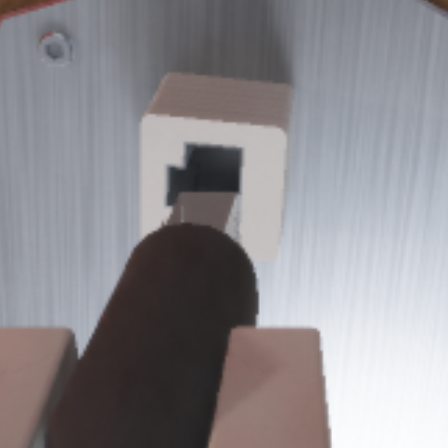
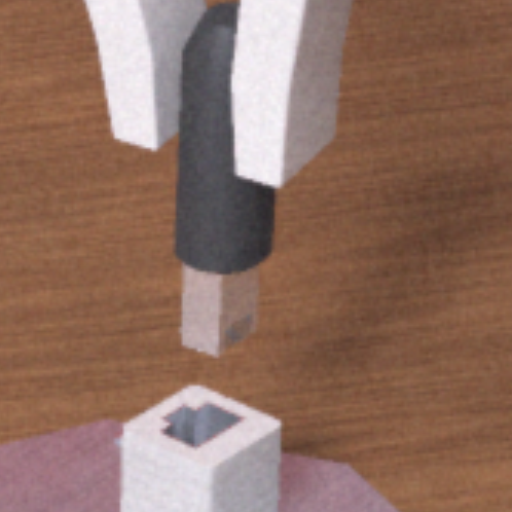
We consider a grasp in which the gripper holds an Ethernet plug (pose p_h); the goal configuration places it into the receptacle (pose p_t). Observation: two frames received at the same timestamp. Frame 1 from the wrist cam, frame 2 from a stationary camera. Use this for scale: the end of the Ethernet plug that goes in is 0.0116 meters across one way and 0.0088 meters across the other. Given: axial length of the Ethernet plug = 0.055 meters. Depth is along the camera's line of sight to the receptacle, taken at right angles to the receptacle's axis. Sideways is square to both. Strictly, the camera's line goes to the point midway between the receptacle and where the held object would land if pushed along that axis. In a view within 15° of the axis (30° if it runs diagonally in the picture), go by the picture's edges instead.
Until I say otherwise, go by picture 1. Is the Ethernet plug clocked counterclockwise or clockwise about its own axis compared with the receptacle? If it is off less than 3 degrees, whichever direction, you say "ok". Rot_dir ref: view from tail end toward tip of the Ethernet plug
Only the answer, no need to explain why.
counterclockwise
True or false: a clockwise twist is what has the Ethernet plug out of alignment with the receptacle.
False
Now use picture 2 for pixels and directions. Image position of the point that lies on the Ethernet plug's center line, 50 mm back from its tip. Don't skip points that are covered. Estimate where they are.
(233, 46)
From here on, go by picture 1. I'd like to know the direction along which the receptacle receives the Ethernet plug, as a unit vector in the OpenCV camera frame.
[-0.01, -0.49, 0.87]
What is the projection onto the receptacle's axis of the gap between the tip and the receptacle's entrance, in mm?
16.2 mm
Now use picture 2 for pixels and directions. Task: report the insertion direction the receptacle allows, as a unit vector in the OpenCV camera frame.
[0.02, 0.92, 0.40]
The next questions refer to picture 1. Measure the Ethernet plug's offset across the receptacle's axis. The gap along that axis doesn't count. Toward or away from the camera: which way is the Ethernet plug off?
Toward the camera
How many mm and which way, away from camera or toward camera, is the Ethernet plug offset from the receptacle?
1.4 mm toward the camera.
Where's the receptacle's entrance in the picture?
(211, 190)
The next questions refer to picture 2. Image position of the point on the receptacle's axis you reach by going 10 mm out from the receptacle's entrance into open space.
(203, 370)
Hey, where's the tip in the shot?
(219, 338)
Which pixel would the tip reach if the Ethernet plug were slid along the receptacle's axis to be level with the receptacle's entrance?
(216, 427)
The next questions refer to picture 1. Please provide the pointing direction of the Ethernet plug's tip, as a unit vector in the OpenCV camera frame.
[-0.01, -0.46, 0.89]
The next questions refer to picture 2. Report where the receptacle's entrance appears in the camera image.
(202, 425)
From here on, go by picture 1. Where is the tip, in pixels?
(212, 237)
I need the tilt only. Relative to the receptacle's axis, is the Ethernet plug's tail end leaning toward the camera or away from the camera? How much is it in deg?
toward, 2 degrees
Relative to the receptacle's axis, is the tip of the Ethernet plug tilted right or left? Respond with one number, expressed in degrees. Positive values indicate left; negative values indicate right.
-1
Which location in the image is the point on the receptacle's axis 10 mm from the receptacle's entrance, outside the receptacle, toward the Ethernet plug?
(201, 221)
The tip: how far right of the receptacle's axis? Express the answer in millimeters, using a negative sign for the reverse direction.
1.8
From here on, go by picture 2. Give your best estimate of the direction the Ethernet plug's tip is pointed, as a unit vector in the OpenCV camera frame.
[0.00, 0.93, 0.37]
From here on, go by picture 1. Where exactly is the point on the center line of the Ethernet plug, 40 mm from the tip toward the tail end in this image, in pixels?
(151, 411)
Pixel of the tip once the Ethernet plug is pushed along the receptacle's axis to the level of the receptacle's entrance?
(228, 185)
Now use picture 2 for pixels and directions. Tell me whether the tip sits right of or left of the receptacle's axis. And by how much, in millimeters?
right, 2.2 mm
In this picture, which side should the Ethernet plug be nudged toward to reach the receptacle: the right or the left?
It should be nudged toward the left.
